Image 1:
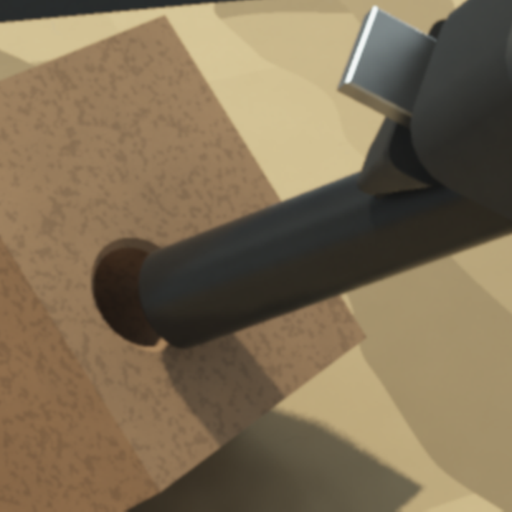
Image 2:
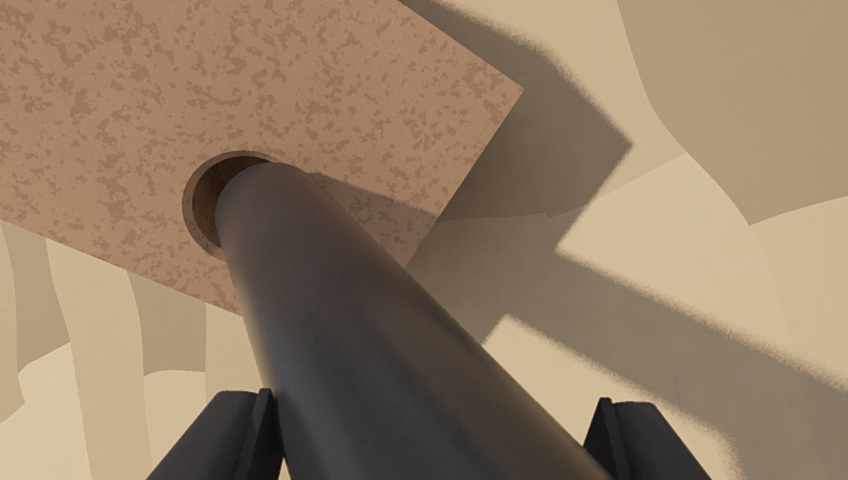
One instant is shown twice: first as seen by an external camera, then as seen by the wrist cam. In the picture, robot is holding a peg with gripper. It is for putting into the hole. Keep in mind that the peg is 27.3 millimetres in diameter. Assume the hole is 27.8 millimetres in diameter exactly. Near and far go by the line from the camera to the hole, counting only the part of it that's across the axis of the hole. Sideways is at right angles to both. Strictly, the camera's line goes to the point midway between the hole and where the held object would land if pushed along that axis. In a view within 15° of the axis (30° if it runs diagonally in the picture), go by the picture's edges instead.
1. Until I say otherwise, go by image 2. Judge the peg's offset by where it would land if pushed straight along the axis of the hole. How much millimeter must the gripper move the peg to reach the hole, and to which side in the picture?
6 mm to the left
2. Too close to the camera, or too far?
Too close.
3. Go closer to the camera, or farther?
Farther.
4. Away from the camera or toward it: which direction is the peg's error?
Toward the camera.
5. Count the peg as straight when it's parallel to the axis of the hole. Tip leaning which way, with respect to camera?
Away from the camera.
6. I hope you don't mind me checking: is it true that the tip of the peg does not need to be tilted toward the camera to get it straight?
No
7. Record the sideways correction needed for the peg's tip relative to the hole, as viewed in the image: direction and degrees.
Right, 12°
